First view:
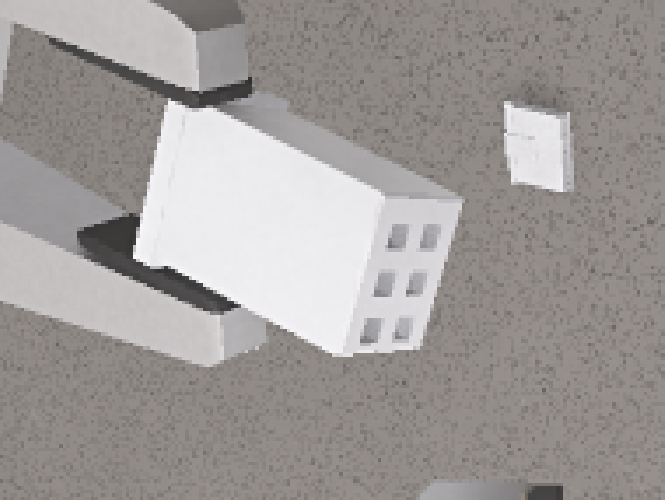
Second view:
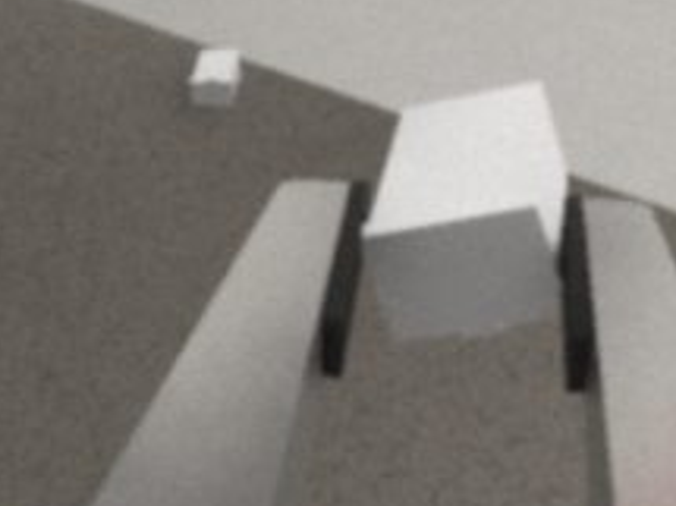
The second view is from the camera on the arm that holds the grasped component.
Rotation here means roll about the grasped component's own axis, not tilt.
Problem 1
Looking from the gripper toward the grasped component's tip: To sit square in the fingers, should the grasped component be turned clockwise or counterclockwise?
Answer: clockwise
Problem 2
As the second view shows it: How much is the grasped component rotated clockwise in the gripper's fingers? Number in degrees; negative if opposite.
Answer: -19
